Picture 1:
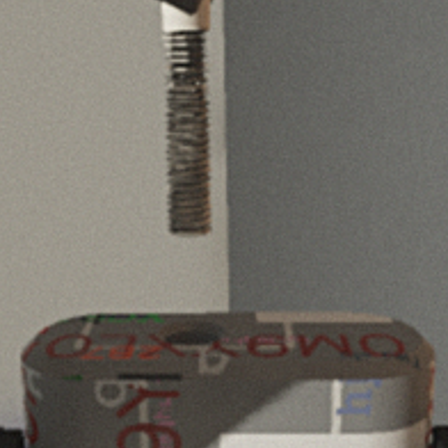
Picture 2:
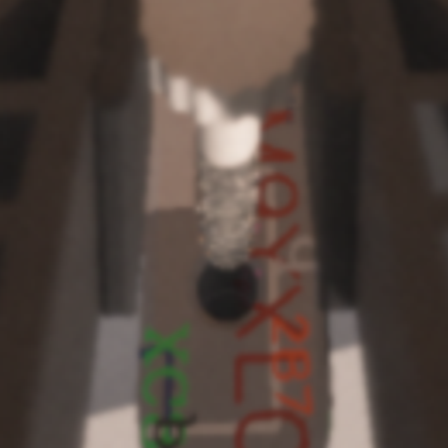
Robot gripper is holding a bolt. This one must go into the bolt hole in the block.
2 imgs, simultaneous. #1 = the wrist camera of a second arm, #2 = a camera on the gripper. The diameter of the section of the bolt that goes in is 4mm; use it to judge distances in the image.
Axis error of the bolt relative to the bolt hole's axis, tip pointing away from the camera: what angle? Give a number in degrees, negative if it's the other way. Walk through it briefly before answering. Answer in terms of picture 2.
Tip at (227, 239)
30 mm back along its center line: (227, 32)
If it were straight, that would be at (227, 32)
The difference has a component of 0.0 px farther from the camera
At about 16.76 px/mm, that's 0.0 / 16.76 = 0.0 mm
Its tail end leans asin(0.0 / 30) = 0° that way
=> 0
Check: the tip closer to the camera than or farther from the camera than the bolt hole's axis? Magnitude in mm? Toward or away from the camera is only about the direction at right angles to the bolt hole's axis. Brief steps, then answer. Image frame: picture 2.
Picture 2: tip at (227, 239), bolt hole at (227, 285)
Picture 1: tip at (189, 231), bolt hole at (191, 332)
Let g be the gap along the axis, d the offset away from picture 2's camera, and s the offset to the right in picture 2
s ≈ 0.0 mm
In picture 2 it looks 2.9 mm out along the axis: 0.31 g + 0.95 d = 2.9
In picture 1 it looks 8.8 mm out along the axis: 0.94 g - 0.02 d - 0.35 s = 8.8
Solving: g = 9.4 mm, d = 0.0 mm
=> 0.0 mm
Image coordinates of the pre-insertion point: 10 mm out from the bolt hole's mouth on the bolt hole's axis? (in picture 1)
(189, 224)
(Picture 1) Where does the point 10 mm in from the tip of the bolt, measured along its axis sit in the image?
(188, 117)
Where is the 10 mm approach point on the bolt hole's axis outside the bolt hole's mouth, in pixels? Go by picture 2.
(227, 236)
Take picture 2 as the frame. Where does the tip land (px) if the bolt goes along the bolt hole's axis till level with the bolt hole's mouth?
(227, 285)
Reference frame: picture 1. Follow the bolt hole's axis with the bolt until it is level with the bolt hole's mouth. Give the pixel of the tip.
(191, 332)
